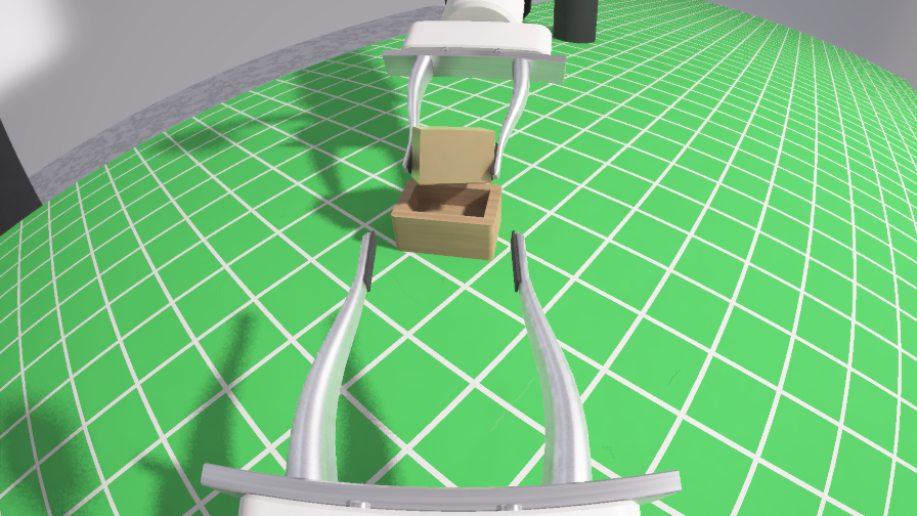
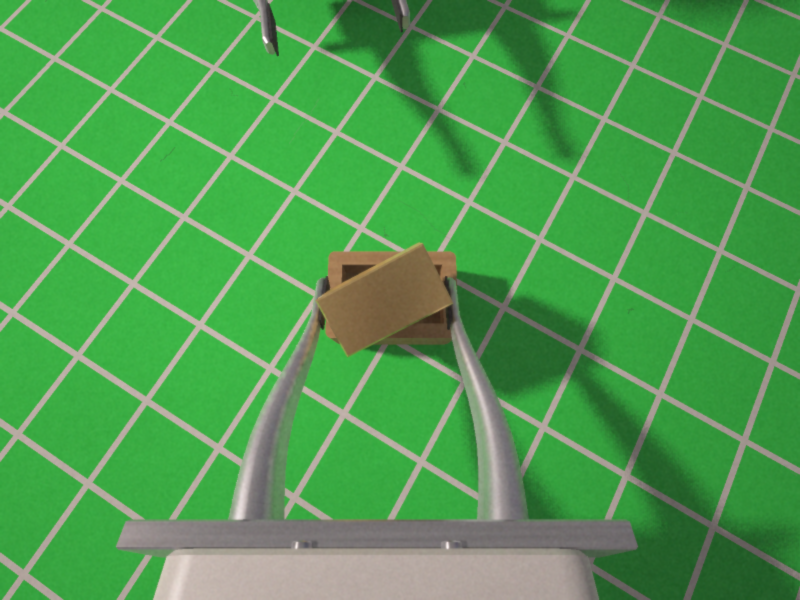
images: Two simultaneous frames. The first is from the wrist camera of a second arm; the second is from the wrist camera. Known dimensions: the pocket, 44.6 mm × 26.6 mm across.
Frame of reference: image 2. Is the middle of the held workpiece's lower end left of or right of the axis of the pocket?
left
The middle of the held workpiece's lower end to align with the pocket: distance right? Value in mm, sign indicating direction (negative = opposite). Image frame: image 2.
2
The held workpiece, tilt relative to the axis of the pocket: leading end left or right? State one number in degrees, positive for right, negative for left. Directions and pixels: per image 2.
0.3
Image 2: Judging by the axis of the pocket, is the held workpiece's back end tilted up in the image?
no
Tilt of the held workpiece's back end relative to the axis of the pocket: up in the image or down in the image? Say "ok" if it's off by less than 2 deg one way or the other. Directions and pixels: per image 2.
down
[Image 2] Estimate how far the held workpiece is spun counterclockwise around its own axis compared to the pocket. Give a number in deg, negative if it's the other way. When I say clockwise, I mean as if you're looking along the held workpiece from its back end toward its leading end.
27.7
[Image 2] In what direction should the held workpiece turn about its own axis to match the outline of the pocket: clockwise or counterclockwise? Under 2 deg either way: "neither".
clockwise
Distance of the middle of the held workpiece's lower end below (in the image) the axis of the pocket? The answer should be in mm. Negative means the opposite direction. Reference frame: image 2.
2
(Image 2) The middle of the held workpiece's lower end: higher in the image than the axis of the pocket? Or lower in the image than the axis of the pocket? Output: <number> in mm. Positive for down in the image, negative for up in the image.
2
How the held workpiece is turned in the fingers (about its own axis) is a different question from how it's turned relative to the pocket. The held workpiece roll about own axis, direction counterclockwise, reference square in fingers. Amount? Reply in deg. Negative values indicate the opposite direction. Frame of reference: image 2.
27.7
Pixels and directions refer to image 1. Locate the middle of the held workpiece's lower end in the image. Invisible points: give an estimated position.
[450, 180]
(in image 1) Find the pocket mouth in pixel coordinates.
[448, 199]
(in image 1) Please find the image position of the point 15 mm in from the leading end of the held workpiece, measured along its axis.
[452, 153]
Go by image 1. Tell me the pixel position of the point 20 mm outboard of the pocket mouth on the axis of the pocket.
[446, 169]
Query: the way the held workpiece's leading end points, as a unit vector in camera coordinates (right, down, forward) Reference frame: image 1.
[-0.04, 0.93, 0.36]
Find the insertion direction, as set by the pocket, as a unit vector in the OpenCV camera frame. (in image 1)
[0.04, 0.74, 0.67]
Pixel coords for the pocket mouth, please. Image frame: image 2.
[392, 293]
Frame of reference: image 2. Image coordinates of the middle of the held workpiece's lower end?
[387, 290]
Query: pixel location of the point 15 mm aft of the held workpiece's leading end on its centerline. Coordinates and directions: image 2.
[385, 295]
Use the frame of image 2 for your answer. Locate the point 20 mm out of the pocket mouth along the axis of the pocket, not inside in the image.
[391, 281]
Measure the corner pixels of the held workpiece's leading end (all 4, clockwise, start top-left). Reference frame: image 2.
[332, 289], [417, 244], [441, 290], [357, 334]
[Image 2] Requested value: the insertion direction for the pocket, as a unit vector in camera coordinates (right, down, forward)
[-0.01, 0.22, 0.98]
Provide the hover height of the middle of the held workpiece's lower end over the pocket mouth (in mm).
12 mm
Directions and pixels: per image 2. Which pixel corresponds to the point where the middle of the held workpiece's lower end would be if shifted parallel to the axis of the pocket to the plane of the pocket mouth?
[387, 297]
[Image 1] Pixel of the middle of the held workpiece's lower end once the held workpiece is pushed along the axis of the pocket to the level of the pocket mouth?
[451, 198]
